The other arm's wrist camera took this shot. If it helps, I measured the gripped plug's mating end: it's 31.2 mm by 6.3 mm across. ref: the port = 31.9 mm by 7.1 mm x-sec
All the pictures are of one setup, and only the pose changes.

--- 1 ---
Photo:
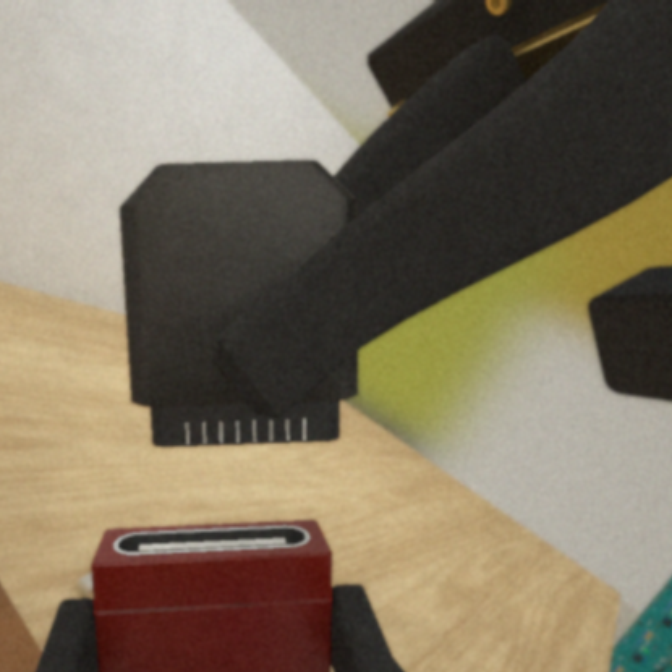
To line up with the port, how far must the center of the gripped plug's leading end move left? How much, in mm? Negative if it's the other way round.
6.0
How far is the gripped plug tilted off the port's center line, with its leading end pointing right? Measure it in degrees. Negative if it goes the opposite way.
1
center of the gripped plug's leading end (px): x=246, y=440
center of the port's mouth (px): x=212, y=539
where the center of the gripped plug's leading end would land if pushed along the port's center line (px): x=247, y=538
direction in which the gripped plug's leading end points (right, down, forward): [0.03, 0.99, 0.15]
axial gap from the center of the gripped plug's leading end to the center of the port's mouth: 17.4 mm

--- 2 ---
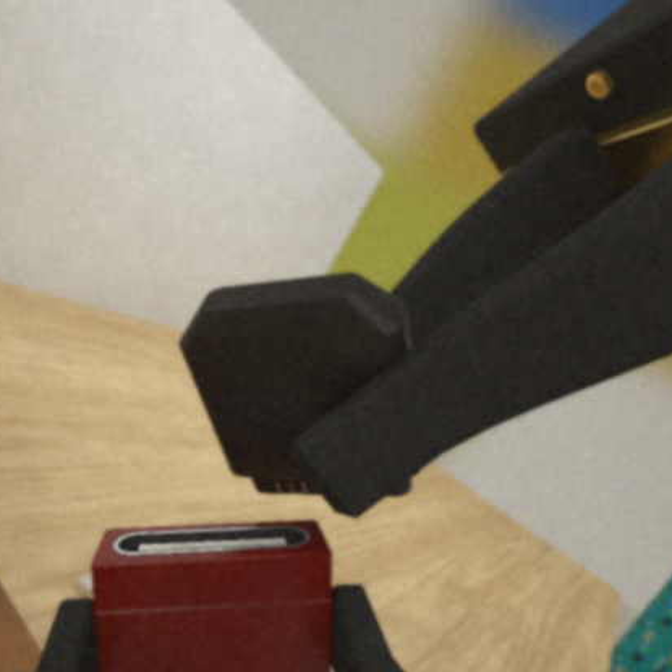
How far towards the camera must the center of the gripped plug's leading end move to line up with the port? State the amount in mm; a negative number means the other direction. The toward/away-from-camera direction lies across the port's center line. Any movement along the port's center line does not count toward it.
16.2
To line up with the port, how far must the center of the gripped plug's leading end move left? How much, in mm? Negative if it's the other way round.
21.5
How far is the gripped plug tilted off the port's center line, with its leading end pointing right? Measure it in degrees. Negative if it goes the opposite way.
13
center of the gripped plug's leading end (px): x=330, y=483
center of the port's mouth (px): x=212, y=539
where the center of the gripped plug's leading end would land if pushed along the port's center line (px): x=329, y=503
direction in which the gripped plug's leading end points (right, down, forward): [0.27, 0.77, 0.59]
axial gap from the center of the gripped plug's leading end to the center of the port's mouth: 4.1 mm

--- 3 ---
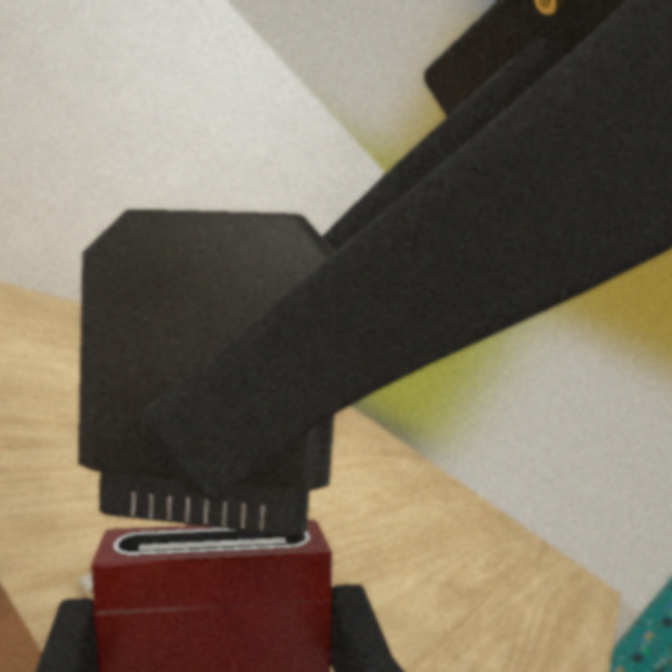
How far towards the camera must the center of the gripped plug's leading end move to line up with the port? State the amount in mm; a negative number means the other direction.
-12.5
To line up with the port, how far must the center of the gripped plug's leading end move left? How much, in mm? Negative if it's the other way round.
-1.7
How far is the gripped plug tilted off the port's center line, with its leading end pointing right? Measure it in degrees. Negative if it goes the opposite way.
-4
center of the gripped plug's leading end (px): x=201, y=519
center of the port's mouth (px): x=212, y=539
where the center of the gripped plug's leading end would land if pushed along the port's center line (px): x=203, y=576
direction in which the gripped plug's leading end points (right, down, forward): [-0.05, 0.99, 0.12]
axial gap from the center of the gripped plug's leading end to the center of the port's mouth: 9.2 mm

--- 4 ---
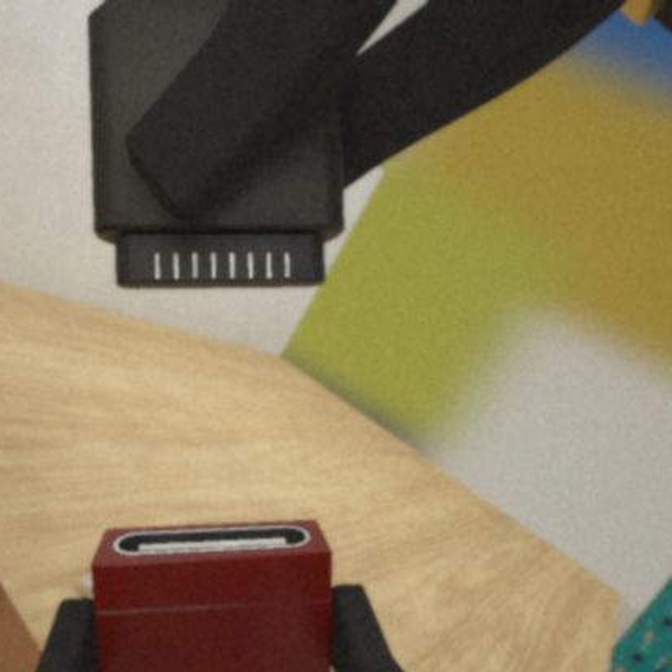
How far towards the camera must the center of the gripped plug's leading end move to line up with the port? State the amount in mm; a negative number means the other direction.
-5.1
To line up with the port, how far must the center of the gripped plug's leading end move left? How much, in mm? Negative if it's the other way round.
2.6
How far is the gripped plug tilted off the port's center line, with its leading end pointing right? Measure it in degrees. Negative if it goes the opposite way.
0
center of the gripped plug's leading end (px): x=222, y=285
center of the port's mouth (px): x=212, y=539
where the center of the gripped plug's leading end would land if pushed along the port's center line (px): x=228, y=552
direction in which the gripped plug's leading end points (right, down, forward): [0.03, 1.00, 0.00]
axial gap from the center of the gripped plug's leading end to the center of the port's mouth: 42.9 mm
